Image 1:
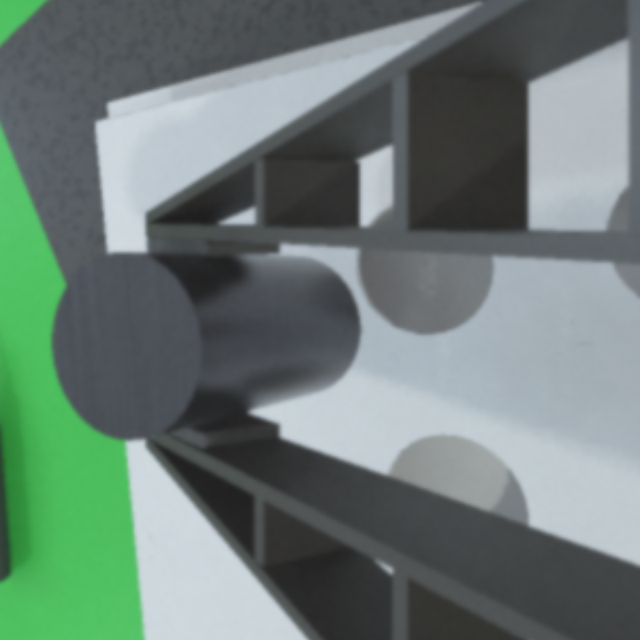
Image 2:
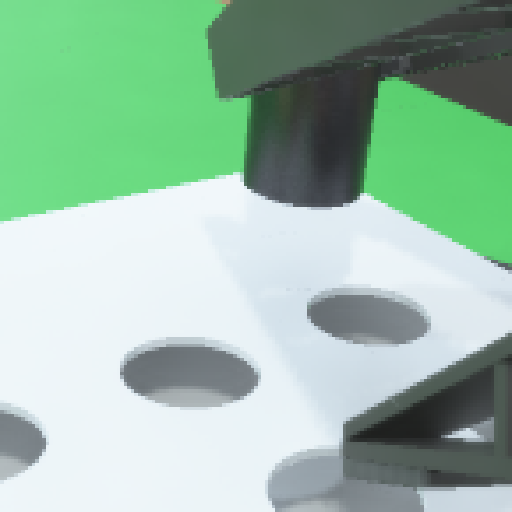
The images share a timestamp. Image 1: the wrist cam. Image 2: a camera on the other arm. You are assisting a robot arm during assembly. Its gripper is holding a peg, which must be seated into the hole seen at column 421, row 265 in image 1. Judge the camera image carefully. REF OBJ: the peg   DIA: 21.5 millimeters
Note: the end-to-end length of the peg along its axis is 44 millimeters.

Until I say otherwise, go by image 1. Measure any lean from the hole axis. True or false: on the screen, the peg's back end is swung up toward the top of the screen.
True
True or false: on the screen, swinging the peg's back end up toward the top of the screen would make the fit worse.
True
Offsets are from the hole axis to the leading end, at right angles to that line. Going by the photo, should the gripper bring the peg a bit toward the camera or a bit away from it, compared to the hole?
A bit toward the camera, 13.7 mm.
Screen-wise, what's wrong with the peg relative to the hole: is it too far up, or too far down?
It's too far down on the screen.
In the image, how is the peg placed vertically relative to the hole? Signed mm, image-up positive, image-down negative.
-6.7 mm
